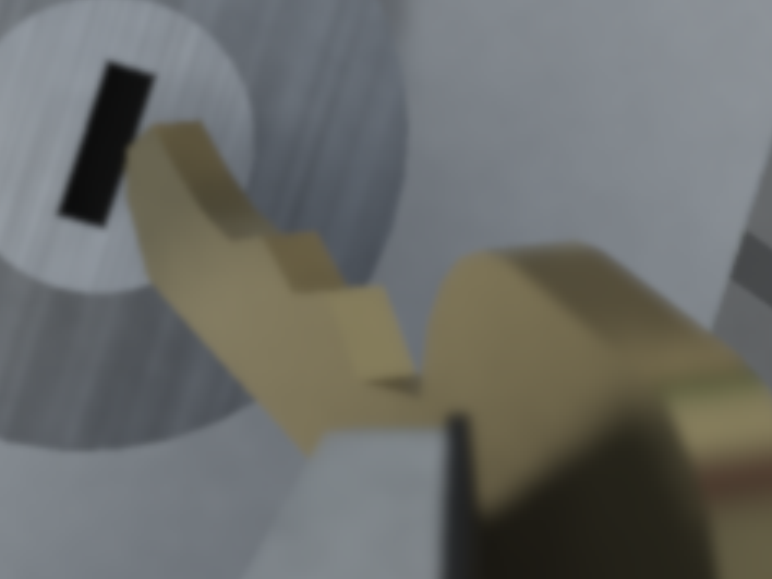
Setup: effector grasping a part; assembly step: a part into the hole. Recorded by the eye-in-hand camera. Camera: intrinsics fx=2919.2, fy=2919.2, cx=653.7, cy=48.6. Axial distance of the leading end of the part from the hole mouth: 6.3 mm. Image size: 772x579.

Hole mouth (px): (106, 144)
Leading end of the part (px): (150, 172)
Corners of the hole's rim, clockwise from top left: (106, 59), (157, 74), (105, 229), (55, 215)
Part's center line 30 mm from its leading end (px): (440, 466)
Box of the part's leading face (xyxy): [126, 146, 175, 198]
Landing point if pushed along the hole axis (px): (122, 148)
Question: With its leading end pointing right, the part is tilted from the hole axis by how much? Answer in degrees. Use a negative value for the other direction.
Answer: -7
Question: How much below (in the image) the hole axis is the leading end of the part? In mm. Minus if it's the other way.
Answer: 0.2
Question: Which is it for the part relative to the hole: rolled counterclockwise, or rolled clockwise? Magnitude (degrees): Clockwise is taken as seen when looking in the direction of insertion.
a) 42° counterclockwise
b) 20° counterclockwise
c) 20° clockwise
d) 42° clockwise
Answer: b
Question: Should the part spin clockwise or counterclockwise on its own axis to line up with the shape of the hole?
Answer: Clockwise
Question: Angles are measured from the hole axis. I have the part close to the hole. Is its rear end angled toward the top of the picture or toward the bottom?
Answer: Bottom
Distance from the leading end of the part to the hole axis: 0.7 mm
